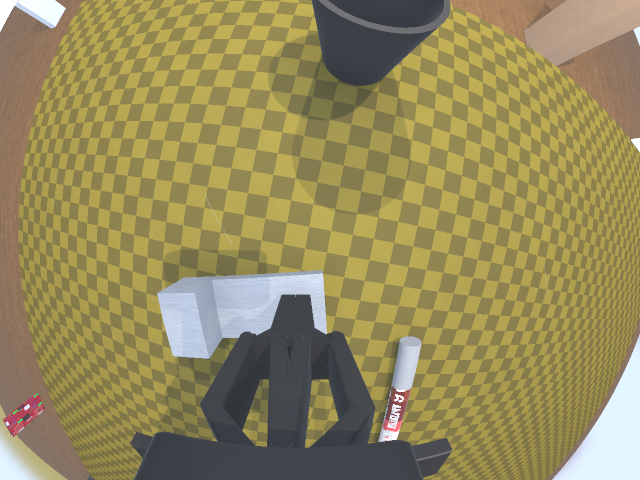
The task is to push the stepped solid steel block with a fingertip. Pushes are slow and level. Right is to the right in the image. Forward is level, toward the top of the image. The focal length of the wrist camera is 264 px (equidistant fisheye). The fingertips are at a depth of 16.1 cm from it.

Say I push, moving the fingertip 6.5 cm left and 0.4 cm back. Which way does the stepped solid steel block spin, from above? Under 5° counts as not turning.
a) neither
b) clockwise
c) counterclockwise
a
